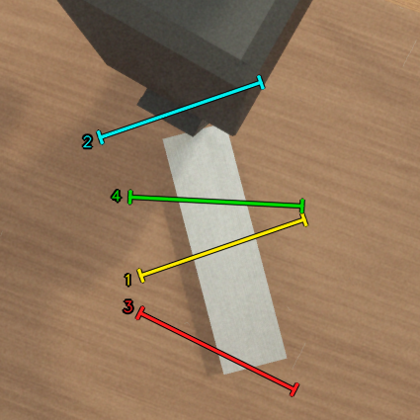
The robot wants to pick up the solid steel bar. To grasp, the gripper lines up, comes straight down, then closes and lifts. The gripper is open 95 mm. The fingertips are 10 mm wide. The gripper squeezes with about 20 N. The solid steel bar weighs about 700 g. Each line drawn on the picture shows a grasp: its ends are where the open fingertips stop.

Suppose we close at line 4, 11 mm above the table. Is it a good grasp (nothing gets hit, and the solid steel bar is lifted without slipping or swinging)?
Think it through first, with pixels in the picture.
Open fingertips: (130, 197) and (302, 206)
Way in: clear.
The fingers overlap it by 9 mm from their tips.
Width at the pads: 39 mm
Once gripped, the pads press on it about 15° from head-on.
Weight: about 700 g
Center of mass: (224, 246), 25 mm horizontally from the middle of where it's gripped
That's more twist than the pads can resist.
Answer: No.
